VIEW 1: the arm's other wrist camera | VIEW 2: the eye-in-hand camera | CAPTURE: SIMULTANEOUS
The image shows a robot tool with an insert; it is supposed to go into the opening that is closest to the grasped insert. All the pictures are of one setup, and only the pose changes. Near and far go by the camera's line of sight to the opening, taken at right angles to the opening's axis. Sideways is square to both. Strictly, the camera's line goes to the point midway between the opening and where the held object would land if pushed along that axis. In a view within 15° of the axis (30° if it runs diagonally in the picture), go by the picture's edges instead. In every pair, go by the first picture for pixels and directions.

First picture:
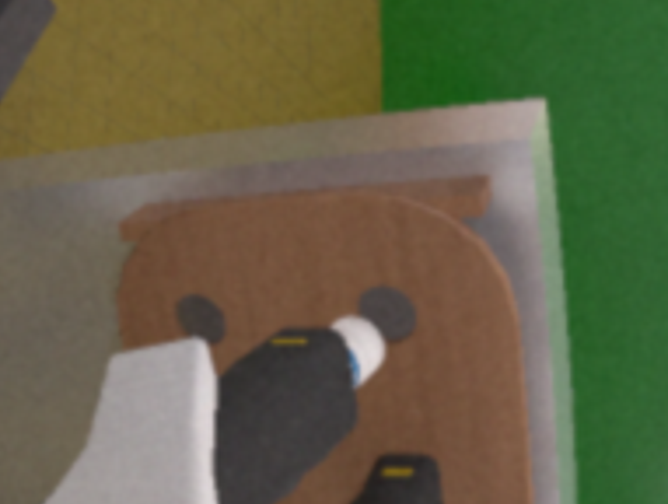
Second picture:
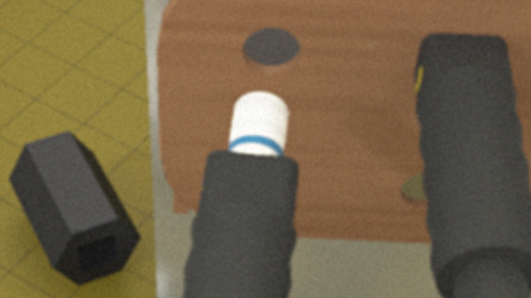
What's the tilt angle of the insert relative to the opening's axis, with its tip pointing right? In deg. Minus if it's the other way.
9
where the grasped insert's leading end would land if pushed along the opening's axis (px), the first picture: (379, 307)
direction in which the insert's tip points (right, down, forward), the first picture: [0.50, -0.27, 0.82]

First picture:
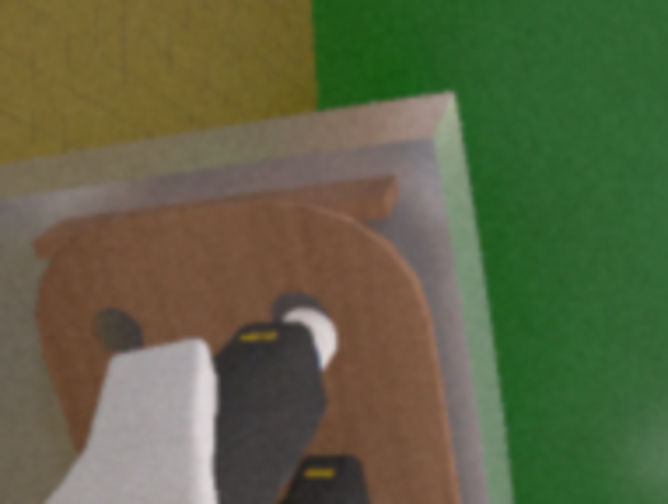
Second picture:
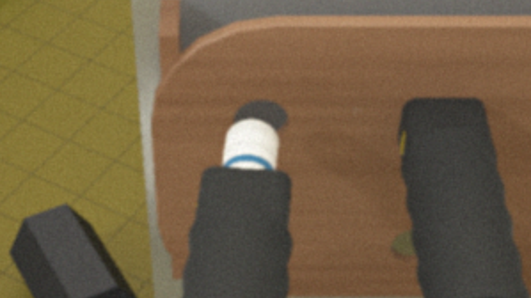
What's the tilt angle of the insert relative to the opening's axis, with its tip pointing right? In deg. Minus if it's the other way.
4
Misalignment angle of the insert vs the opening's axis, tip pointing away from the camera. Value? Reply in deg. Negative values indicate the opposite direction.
4
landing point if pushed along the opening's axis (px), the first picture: (323, 308)
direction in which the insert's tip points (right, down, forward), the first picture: [0.33, -0.30, 0.90]
